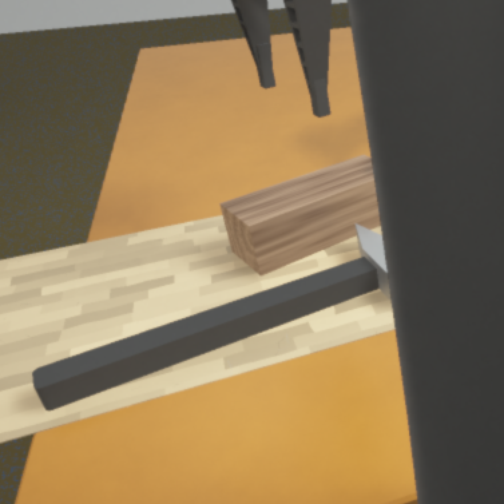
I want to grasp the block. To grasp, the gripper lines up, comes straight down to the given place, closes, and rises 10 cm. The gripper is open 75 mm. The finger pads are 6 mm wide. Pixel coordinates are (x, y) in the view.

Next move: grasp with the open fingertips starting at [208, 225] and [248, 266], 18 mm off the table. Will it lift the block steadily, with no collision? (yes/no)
no
